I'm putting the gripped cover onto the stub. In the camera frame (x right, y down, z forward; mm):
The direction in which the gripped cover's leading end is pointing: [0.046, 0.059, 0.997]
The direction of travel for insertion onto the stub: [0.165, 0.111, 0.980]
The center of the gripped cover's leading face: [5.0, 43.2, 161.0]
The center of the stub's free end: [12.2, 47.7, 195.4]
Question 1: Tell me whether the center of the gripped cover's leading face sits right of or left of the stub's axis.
left

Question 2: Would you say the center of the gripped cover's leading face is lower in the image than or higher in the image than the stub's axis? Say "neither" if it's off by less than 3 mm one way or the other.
neither

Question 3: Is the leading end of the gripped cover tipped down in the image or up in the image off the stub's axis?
up

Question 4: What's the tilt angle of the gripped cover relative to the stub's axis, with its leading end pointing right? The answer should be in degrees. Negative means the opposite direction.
-7
